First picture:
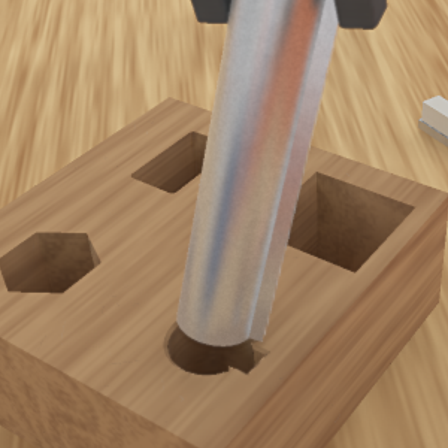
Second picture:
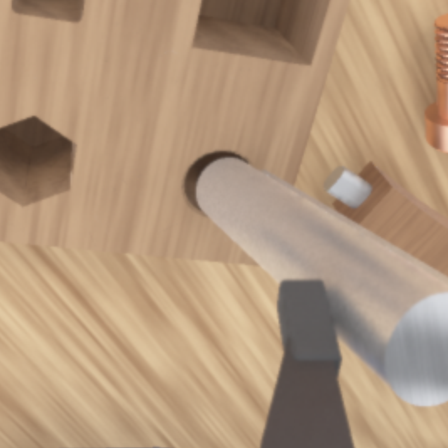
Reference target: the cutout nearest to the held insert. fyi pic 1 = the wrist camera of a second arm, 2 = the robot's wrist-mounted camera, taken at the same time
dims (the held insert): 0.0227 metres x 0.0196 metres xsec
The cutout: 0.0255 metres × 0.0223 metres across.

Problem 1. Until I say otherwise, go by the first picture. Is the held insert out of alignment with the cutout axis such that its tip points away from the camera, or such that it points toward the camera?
toward
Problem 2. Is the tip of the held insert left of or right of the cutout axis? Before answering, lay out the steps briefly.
Tip at (215, 321), cutout at (210, 340)
Gap along the axis ≈ 5.6 mm
Pushed straight in, it lands at (217, 337)
Its miss has a component of 6.5 px right
Scale that way ≈ 3.93 px/mm
Offset = 6.5 / 3.93 = 1.7 mm
Answer: right
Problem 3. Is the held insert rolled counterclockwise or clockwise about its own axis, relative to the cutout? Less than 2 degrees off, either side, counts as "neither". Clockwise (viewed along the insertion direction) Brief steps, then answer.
Across its tip, its midline runs from (172, 309) to (258, 334)
Matched to the cutout, that would run from (180, 301) to (251, 342)
So it's rolled about 22° counterclockwise
Answer: counterclockwise
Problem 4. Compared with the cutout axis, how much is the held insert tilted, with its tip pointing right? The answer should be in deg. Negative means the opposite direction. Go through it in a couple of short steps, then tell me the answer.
Tip at (215, 321)
50 mm back along its center line: (251, 143)
If it were straight, that would be at (196, 156)
The difference has a component of 57.4 px right
At about 4.55 px/mm, that's 57.4 / 4.55 = 12.6 mm
Its rear end leans asin(12.6 / 50) = 15° that way, so its tip points left
Answer: -15
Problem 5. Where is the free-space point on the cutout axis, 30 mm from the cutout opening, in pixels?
(199, 249)
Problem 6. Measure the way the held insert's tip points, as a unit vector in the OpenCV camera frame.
[-0.21, 0.84, 0.49]
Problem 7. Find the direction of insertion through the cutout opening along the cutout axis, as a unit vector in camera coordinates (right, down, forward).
[0.02, 0.77, 0.63]
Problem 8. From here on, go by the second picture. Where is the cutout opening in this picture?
(220, 184)
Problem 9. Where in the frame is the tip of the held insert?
(227, 189)
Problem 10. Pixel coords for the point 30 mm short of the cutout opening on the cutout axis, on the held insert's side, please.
(240, 239)
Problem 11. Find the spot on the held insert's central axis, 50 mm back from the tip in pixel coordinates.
(302, 246)
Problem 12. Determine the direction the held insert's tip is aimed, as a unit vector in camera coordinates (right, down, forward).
[-0.27, -0.17, 0.95]
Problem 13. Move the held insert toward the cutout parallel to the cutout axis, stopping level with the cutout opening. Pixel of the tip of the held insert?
(223, 180)
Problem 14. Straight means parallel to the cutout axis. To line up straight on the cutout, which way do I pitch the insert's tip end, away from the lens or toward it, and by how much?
Toward the lens, 10°
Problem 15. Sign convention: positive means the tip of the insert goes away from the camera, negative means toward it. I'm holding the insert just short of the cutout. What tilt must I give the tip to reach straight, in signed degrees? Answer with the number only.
-10
